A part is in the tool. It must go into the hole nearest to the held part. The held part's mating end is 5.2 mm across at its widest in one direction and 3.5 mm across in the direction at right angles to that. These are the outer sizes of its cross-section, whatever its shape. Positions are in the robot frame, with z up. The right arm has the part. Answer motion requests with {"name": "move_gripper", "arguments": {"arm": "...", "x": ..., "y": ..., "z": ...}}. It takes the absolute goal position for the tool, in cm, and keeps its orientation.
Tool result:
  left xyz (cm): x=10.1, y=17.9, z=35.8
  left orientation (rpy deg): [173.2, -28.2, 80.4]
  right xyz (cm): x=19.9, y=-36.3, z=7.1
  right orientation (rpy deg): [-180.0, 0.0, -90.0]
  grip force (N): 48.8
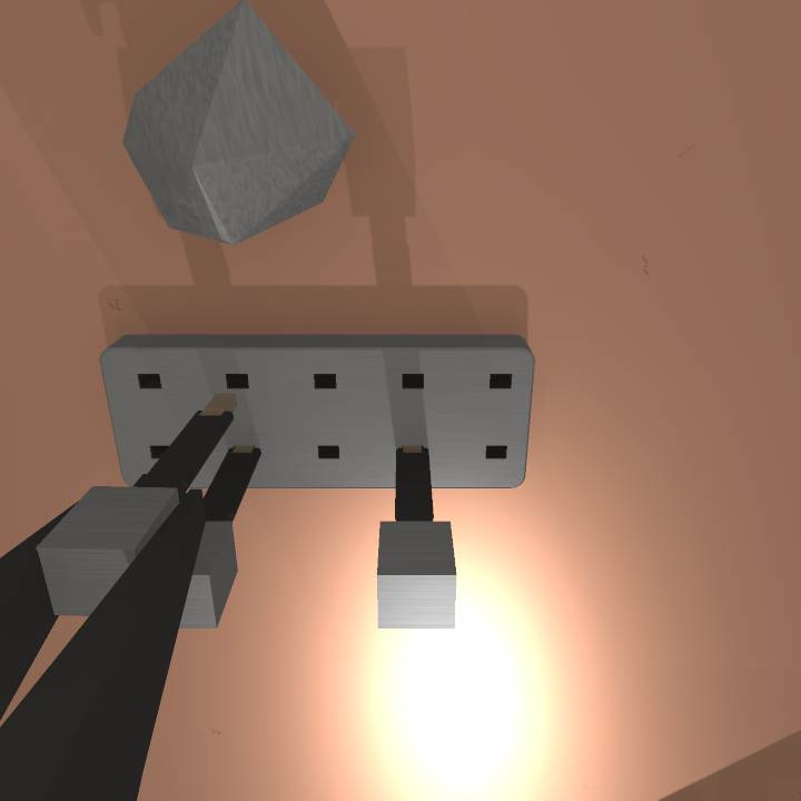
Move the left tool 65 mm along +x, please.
{"name": "move_gripper", "arguments": {"arm": "left", "x": 16.6, "y": 17.9, "z": 35.8}}
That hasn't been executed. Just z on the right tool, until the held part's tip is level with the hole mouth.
{"name": "move_gripper", "arguments": {"arm": "right", "x": 19.9, "y": -36.3, "z": 6.2}}
